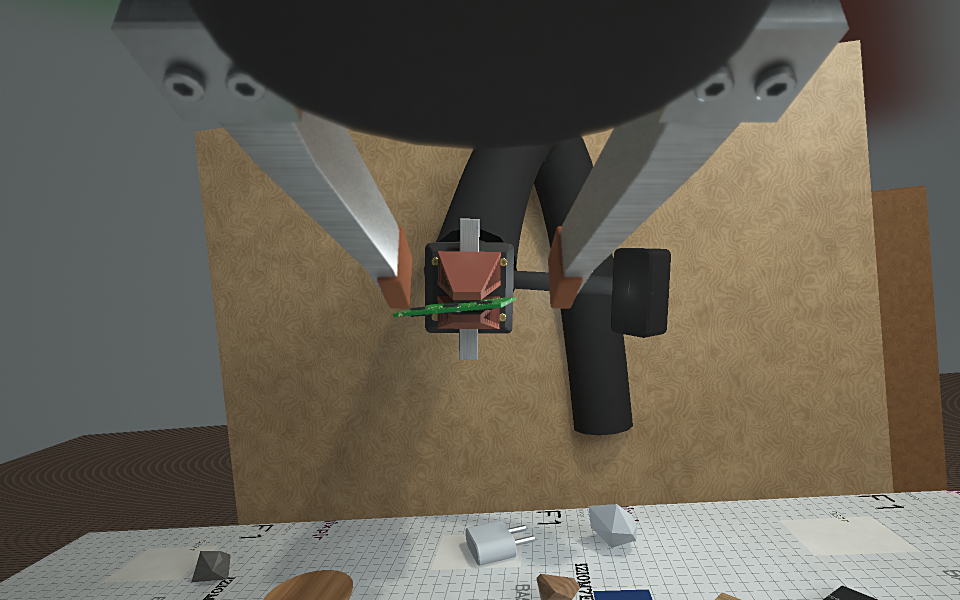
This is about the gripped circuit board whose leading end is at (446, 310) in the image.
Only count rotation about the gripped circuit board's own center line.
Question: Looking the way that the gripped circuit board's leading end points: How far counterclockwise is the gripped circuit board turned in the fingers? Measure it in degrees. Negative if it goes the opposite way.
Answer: -7
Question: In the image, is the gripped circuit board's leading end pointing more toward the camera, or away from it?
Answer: Toward
